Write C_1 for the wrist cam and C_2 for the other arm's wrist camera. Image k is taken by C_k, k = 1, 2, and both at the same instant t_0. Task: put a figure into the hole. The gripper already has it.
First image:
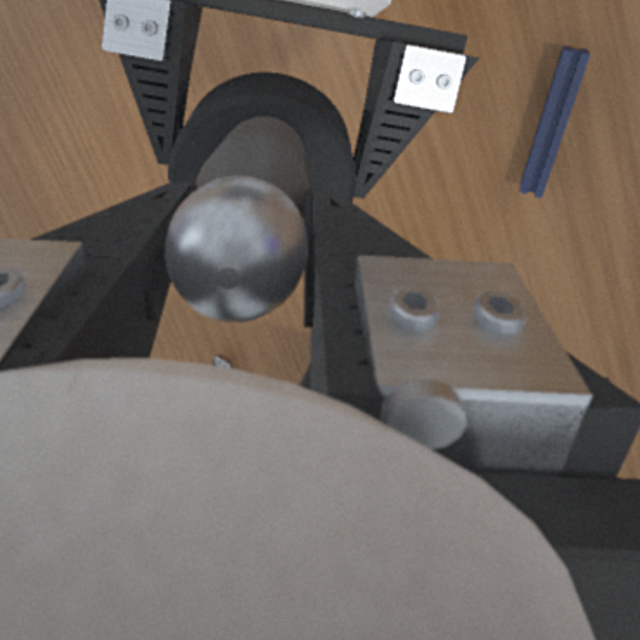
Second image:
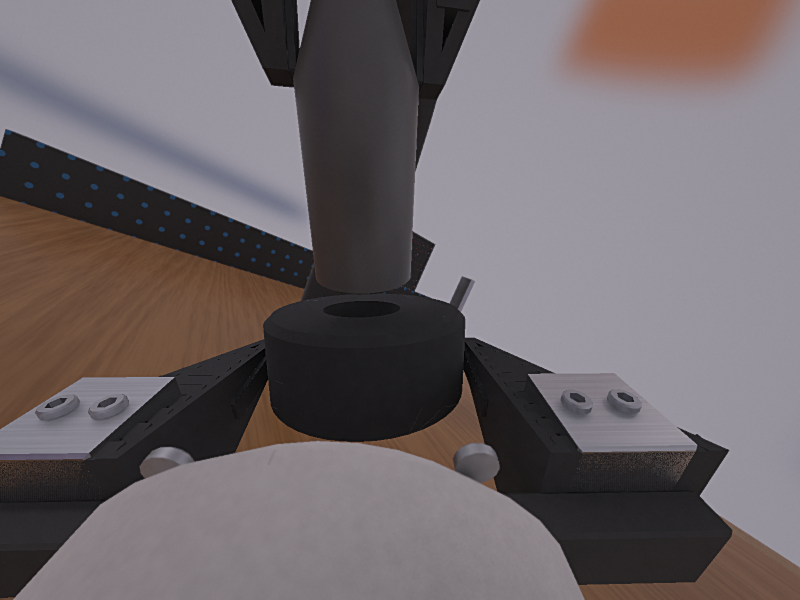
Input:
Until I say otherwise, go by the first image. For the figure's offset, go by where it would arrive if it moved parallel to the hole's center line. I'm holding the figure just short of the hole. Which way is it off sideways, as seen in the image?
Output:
Left.
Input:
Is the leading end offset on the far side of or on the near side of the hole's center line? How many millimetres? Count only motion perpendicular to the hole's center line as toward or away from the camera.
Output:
15.6 mm to the near side
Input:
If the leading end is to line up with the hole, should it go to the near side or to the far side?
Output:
far side
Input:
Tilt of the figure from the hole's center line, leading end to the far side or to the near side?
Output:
far side
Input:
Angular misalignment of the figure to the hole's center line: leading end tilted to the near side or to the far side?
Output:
far side
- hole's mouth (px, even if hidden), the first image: [266, 187]
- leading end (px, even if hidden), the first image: [263, 157]
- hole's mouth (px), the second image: [362, 308]
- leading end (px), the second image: [364, 276]
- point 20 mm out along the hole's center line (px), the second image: [360, 239]
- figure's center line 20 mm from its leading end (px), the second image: [361, 184]
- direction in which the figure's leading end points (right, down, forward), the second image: [-0.03, 0.90, 0.44]
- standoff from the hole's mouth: 11.1 mm
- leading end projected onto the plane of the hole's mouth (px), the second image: [365, 321]
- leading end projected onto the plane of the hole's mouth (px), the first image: [266, 139]
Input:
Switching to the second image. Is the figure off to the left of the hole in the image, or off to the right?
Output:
It's off to the right.
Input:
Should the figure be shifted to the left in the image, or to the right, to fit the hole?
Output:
It should be shifted to the left.
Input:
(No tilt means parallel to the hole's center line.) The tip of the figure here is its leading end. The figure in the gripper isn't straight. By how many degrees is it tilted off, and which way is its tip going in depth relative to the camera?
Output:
15°, tip away from the camera
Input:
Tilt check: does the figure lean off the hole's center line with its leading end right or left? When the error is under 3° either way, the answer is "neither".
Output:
neither
